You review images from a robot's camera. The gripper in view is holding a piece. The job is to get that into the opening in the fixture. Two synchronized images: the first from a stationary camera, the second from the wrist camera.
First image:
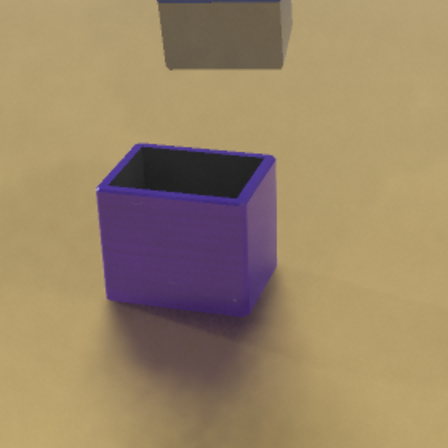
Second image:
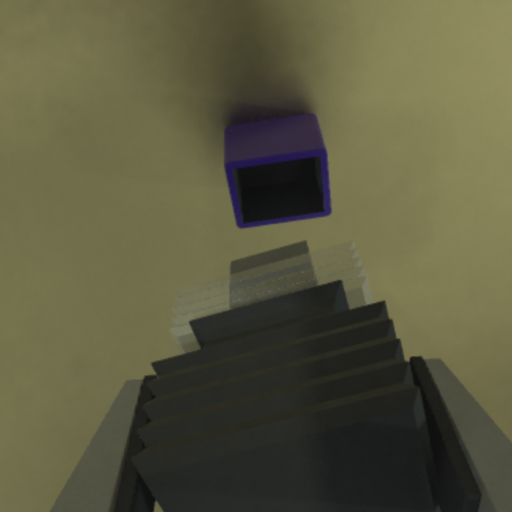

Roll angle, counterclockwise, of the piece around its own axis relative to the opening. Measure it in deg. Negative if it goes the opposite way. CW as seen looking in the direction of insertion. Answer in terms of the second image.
8

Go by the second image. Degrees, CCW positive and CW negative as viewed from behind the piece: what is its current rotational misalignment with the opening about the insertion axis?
8°

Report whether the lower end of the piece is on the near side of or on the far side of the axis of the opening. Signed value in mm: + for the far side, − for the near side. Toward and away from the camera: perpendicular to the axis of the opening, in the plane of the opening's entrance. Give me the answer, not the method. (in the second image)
14

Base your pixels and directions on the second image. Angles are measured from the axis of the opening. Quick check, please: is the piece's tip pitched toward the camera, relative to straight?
No

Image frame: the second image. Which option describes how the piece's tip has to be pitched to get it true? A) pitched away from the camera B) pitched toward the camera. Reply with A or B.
B

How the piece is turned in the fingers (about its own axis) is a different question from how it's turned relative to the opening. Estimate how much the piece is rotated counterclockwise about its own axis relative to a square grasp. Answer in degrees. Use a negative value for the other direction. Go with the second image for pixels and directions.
13

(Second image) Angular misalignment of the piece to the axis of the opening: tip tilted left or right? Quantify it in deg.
0°

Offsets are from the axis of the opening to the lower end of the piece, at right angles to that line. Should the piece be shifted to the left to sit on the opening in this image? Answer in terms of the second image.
No

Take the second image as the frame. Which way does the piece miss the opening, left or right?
left
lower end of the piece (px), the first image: (230, 50)
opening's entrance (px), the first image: (187, 171)
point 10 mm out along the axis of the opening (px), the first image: (184, 117)
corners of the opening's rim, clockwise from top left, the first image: (142, 146), (264, 157), (236, 198), (107, 185)
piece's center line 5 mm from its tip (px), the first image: (228, 23)
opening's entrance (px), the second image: (280, 191)
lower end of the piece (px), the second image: (275, 272)
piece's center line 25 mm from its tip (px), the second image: (281, 326)
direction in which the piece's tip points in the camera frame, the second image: [-0.06, -0.54, 0.84]
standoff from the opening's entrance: 17 mm
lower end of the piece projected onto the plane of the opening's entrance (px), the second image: (271, 235)
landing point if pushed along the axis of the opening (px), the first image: (233, 142)

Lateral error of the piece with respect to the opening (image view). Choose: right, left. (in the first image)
Right

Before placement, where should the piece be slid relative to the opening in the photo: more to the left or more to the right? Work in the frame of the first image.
It should be slid more to the left.
